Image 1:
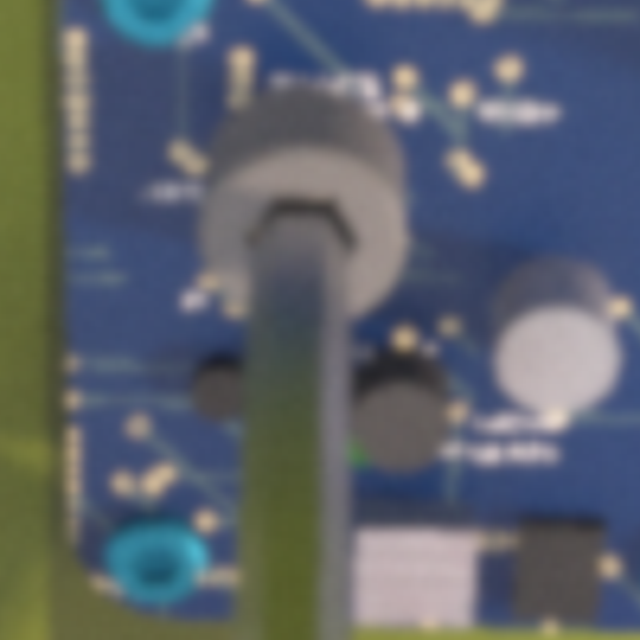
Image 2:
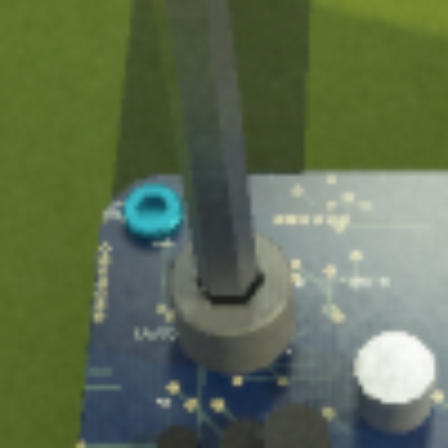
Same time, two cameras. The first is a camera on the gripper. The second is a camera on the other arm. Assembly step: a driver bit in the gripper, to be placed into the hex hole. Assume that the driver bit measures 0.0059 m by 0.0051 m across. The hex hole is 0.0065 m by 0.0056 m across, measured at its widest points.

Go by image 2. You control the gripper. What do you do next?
It's lined up and straight, so slide it straight in.
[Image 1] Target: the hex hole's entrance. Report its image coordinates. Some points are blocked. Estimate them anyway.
(302, 241)
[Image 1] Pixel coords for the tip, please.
(300, 253)
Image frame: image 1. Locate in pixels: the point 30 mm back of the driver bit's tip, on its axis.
(293, 543)
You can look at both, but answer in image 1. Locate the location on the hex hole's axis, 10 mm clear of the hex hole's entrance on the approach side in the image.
(300, 330)
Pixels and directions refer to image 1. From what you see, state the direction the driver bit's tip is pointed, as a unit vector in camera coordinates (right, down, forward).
[-0.01, -0.65, 0.76]
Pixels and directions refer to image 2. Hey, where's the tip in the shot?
(227, 275)
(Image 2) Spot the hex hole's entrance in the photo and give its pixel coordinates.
(229, 278)
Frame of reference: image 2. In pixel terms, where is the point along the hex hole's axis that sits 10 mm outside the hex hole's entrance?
(222, 222)
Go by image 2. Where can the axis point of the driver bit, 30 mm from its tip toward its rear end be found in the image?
(202, 86)
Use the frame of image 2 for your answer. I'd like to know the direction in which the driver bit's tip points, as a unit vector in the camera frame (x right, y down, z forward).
[0.04, 0.57, 0.82]
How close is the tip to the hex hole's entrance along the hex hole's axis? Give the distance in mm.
1.0 mm
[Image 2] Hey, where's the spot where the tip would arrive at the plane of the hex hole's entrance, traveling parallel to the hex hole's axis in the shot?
(228, 280)
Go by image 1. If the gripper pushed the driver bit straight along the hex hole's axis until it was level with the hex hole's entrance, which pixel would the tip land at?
(300, 245)
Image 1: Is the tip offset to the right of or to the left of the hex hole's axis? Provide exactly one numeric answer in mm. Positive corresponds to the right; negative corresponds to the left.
-0.1
